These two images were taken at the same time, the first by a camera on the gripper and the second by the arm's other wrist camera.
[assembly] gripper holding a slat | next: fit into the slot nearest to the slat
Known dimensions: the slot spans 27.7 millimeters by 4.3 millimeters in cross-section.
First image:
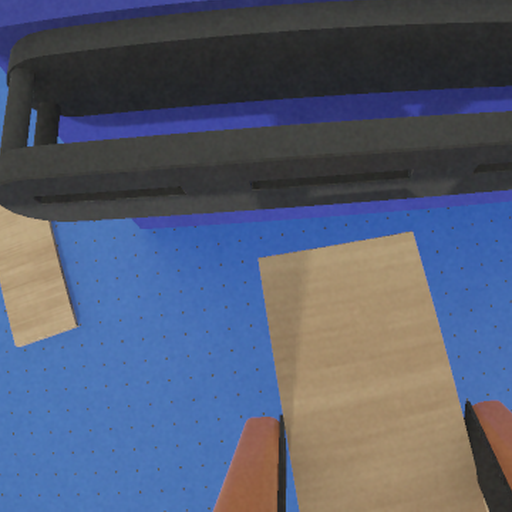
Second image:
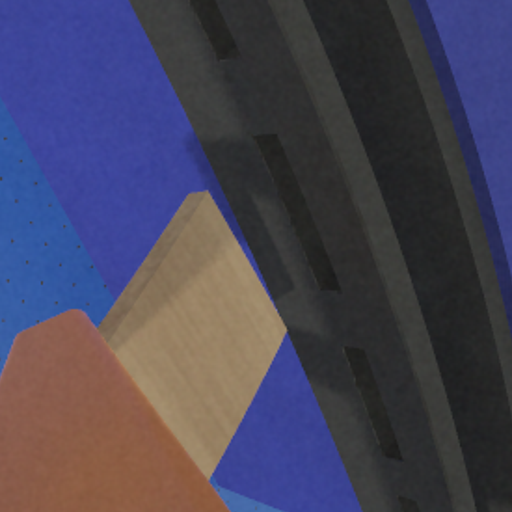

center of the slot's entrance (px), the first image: (332,180)
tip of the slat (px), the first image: (336,248)
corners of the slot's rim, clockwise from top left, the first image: (250,181), (412,170), (408,178), (252,190)
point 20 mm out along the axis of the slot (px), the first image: (343,295)
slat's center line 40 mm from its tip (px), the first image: (386,483)
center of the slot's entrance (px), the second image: (299,217)
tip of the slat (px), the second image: (241,264)
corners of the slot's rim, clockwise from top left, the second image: (253,136), (276,134), (341,292), (319,289)
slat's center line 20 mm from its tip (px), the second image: (177,375)
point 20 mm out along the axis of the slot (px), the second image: (217,307)
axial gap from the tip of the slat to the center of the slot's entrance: 11.4 mm
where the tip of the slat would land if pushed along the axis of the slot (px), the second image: (286,215)
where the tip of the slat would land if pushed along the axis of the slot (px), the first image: (330,185)

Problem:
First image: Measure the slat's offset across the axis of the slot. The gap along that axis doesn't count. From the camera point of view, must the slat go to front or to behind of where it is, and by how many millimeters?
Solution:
To front, 2.4 mm

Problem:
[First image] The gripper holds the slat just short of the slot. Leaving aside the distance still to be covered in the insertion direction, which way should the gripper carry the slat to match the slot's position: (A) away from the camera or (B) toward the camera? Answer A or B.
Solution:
B

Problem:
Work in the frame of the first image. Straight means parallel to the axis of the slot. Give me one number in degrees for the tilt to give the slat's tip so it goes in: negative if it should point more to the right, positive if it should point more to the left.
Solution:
-7°

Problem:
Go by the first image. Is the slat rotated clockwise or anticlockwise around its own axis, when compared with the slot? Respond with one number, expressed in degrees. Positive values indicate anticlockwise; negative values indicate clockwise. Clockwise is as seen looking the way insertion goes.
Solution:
0

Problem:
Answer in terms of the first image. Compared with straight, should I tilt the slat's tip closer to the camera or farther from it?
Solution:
Closer to the camera.
